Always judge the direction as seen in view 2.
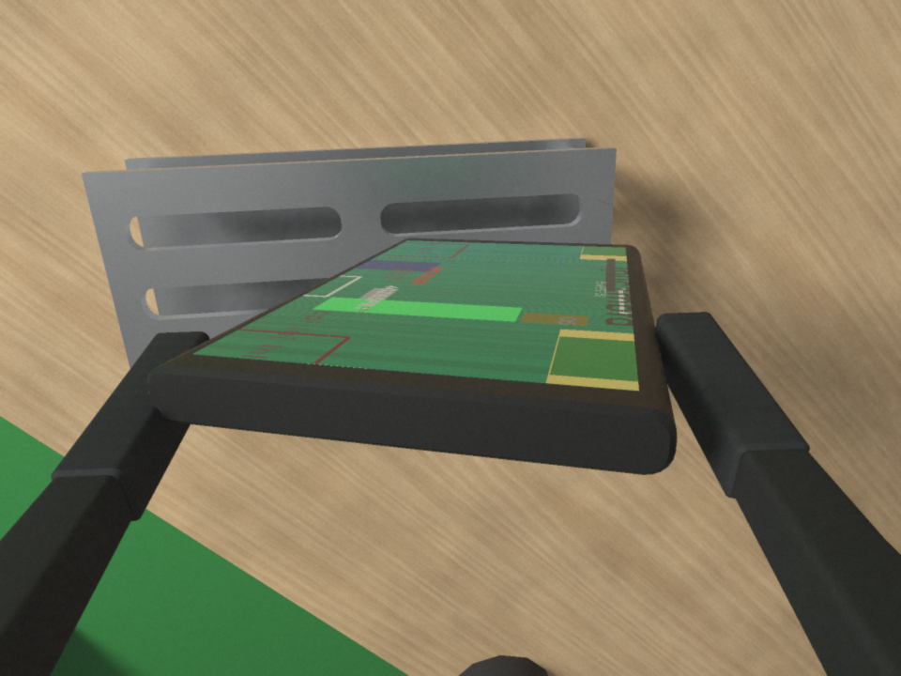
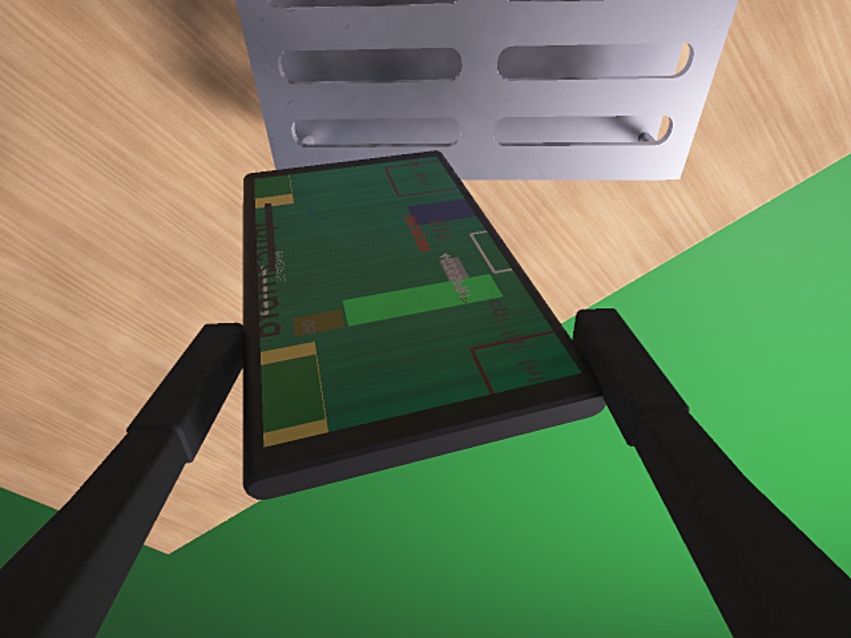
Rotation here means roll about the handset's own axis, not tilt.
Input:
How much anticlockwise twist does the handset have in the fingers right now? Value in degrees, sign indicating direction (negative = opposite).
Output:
-2
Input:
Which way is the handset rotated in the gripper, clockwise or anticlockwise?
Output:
clockwise
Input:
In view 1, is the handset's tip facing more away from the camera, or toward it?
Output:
away
